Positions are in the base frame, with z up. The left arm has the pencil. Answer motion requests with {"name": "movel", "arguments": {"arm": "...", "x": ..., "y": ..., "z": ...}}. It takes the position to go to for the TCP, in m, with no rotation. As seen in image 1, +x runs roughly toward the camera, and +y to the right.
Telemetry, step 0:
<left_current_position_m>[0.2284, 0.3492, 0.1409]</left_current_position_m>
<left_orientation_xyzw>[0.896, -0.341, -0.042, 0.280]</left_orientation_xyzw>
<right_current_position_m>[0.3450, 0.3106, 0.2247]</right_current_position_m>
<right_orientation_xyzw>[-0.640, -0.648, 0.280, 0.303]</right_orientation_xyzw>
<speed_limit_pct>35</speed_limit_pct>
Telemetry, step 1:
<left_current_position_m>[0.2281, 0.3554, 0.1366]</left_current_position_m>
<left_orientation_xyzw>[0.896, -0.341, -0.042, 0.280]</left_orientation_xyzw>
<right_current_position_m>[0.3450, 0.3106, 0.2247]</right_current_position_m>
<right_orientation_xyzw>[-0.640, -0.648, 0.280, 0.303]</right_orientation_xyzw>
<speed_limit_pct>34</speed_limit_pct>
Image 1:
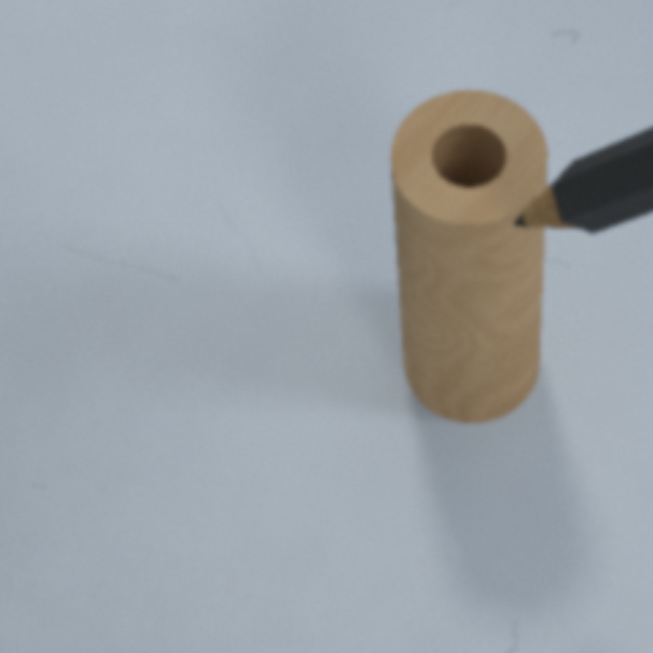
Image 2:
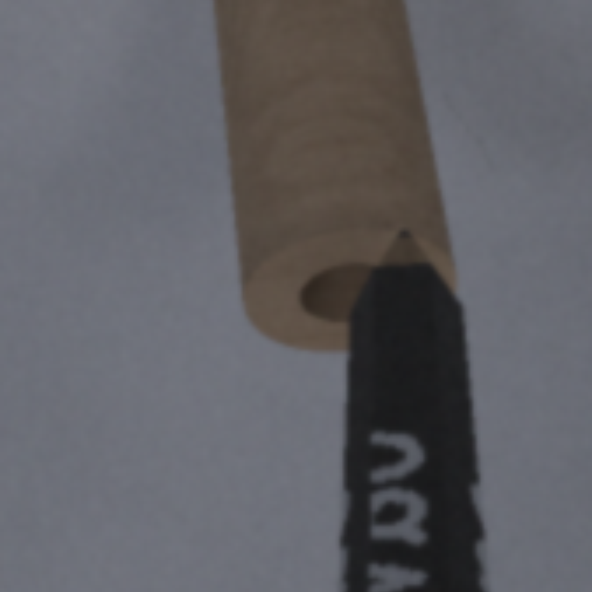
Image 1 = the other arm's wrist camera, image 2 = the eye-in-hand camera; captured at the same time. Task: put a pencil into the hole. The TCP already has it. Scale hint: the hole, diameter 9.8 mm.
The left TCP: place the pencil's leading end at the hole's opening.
{"name": "movel", "arguments": {"arm": "left", "x": 0.2167, "y": 0.3495, "z": 0.1343}}
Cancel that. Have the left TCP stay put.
{"name": "movel", "arguments": {"arm": "left", "x": 0.2281, "y": 0.3554, "z": 0.1366}}
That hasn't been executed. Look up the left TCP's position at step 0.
[0.2284, 0.3492, 0.1409]
